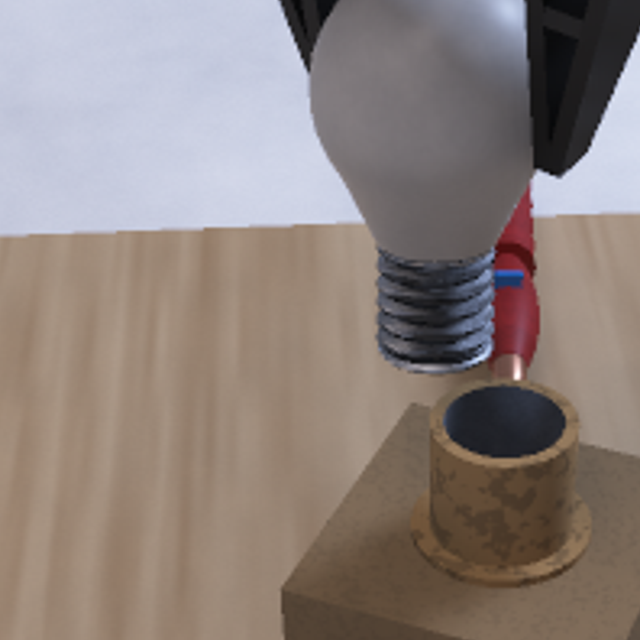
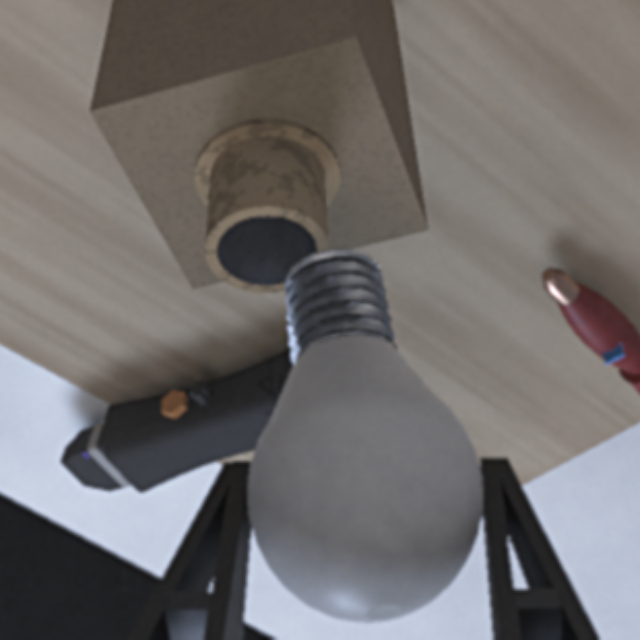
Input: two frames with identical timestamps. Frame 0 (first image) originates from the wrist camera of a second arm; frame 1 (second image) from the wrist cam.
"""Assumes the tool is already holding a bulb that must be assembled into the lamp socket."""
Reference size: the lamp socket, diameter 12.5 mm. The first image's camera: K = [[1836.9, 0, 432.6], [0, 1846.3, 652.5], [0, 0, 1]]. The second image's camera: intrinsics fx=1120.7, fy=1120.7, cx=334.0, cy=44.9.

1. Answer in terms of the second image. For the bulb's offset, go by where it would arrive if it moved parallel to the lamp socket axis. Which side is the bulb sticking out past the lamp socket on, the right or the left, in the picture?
right

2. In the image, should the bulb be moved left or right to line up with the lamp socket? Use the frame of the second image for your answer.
Left

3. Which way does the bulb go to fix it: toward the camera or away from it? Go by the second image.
Away from the camera, 2 mm.

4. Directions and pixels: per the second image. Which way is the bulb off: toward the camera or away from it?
Toward the camera, 2 mm.

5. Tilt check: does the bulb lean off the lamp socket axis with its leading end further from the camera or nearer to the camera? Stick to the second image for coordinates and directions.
nearer

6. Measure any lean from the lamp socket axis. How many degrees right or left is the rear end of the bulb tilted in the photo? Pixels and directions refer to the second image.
5° right.

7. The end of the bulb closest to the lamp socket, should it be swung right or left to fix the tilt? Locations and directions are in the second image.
It should be swung right.

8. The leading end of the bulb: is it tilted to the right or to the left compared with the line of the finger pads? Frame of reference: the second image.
left
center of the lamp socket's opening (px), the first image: (504, 421)
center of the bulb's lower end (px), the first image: (435, 350)
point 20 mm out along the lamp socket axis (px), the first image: (510, 247)
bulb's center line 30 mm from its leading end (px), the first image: (437, 50)
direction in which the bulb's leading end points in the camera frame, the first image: [-0.01, 0.82, 0.58]
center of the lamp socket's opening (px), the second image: (267, 251)
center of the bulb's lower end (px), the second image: (332, 277)
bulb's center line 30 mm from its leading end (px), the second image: (370, 526)
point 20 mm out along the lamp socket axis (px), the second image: (266, 386)
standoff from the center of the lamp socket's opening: 0.006 m
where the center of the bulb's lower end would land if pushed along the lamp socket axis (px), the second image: (330, 240)
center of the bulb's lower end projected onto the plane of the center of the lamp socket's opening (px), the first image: (435, 399)
